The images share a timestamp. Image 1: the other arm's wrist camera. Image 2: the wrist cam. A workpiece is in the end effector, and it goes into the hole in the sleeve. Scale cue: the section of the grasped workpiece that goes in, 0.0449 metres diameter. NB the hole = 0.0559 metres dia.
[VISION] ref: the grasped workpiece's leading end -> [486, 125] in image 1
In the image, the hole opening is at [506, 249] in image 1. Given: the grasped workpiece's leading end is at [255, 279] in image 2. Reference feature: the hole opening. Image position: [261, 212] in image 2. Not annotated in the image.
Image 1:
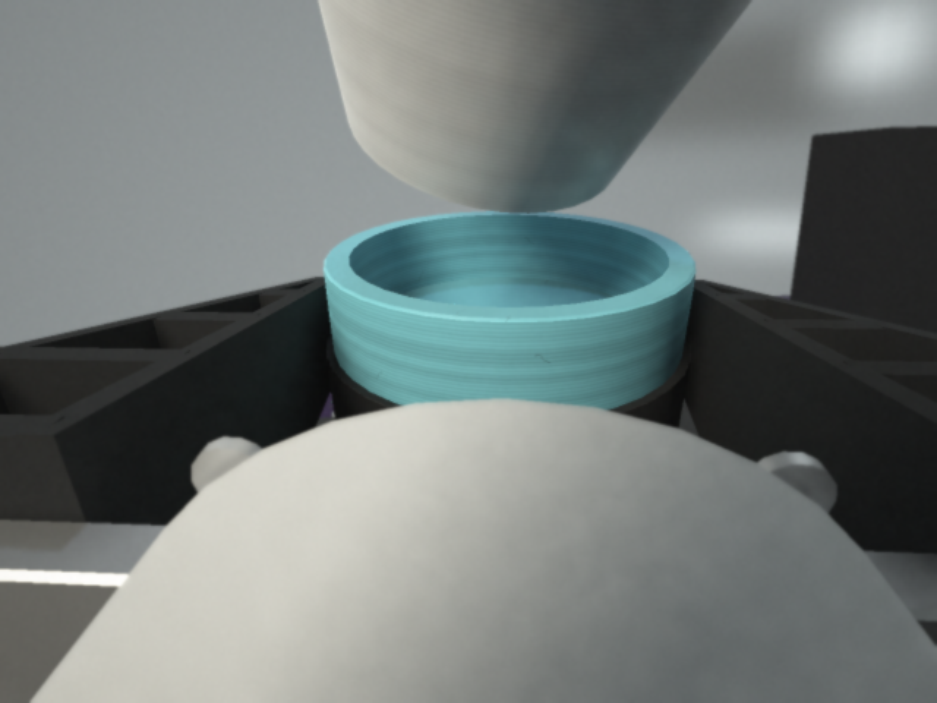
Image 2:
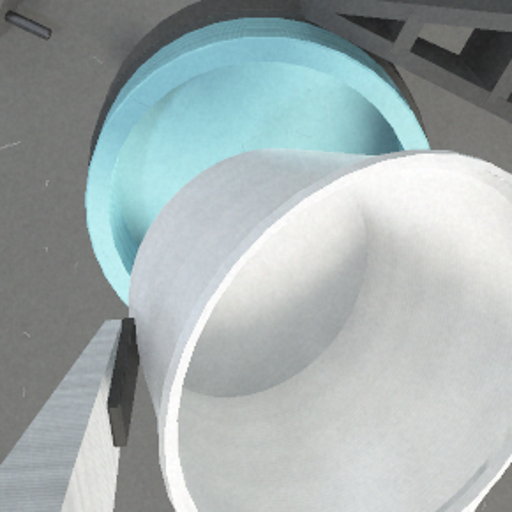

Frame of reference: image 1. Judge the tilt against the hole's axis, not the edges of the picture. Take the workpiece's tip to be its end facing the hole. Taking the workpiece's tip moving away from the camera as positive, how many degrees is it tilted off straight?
24°

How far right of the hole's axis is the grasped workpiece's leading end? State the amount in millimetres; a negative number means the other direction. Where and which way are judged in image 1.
-3.5

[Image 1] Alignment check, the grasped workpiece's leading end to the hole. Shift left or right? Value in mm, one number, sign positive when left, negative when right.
-3.5

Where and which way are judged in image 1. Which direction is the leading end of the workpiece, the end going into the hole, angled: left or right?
left

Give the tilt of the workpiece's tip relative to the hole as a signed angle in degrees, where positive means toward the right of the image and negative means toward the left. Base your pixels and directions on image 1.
-12°
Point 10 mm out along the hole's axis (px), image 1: [507, 193]
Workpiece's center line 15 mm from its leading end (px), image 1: [507, 30]
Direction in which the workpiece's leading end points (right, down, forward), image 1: [-0.17, 0.62, 0.77]
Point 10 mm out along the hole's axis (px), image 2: [262, 234]
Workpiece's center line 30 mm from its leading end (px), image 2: [358, 363]
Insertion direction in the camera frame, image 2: [0.01, -0.43, 0.90]
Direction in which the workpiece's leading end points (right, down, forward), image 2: [-0.44, -0.36, 0.82]
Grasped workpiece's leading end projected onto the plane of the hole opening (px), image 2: [252, 227]
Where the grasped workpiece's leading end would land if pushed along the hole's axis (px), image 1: [486, 249]
